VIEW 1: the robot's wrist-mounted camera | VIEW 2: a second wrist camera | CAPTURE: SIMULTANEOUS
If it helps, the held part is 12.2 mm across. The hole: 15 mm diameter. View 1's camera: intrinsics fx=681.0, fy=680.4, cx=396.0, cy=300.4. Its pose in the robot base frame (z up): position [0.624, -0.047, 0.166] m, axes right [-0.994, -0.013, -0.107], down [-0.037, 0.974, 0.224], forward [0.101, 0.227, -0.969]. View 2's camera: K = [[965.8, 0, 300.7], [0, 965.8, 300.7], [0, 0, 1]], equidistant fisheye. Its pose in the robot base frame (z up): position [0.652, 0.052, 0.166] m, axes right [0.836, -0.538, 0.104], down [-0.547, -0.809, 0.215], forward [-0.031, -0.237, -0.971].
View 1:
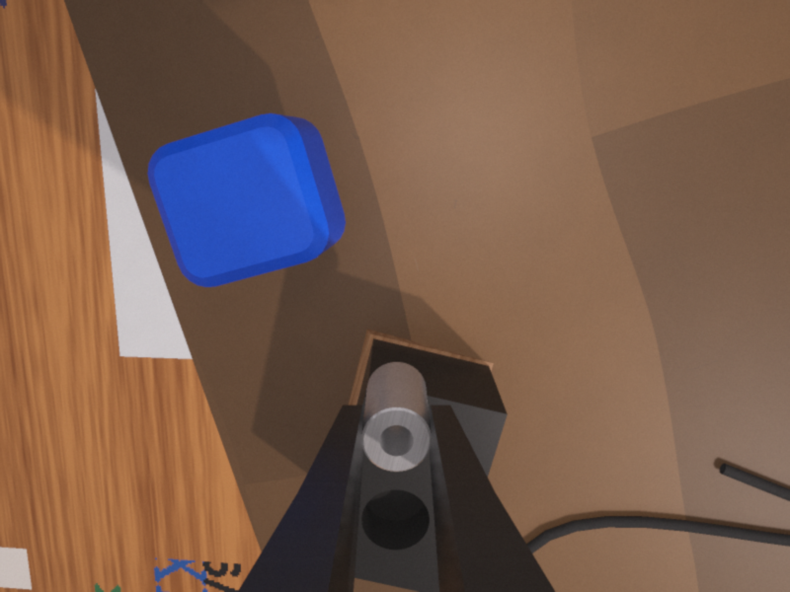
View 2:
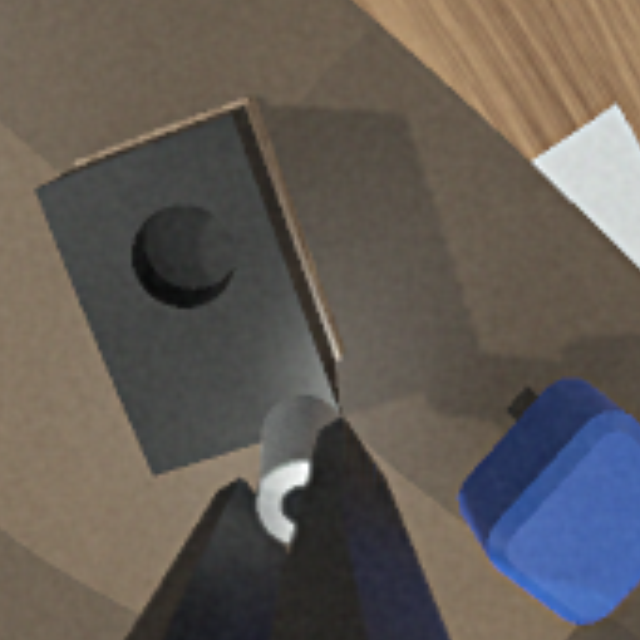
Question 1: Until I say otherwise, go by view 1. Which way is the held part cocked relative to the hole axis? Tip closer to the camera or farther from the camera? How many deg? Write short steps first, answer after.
Tip at (396, 389)
20 mm back along its center line: (396, 432)
If it were straight, that would be at (396, 432)
The difference has a component of 0.0 px farther from the camera
At about 5.16 px/mm, that's 0.0 / 5.16 = 0.0 mm
Its tail end leans asin(0.0 / 20) = 0° that way
So: 0°

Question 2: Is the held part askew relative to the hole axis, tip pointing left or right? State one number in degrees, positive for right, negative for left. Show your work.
Tip at (396, 389)
20 mm back along its center line: (396, 432)
If it were straight, that would be at (396, 432)
The difference has a component of 0.0 px right
At about 5.62 px/mm, that's 0.0 / 5.62 = 0.0 mm
Its tail end leans asin(0.0 / 20) = 0° that way
So: 0

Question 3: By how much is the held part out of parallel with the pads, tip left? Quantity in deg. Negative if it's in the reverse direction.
0

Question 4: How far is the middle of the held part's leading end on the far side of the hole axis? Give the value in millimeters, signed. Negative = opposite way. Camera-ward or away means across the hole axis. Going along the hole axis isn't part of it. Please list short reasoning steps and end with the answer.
View 1: tip at (396, 389), hole at (395, 520)
View 2: tip at (303, 434), hole at (183, 257)
Let g be the gap along the axis, d the offset away from view 1's camera, and s the offset to the right in view 1
s ≈ 0.2 mm
In view 1 it looks -25.6 mm out along the axis: 0.54 g + 0.84 d = -25.6
In view 2 it looks 27.9 mm across the axis (right is positive): -0.9 d - 0.44 s = 27.9
Solving: g = 1.0 mm, d = -31.1 mm
So: -31.1
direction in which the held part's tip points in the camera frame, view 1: [0.00, -0.25, 0.97]
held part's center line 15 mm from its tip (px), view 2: (303, 477)
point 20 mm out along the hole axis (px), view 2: (164, 291)
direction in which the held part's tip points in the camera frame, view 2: [0.00, -0.25, 0.97]
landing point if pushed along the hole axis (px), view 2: (303, 430)
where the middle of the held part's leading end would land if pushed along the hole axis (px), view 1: (396, 387)
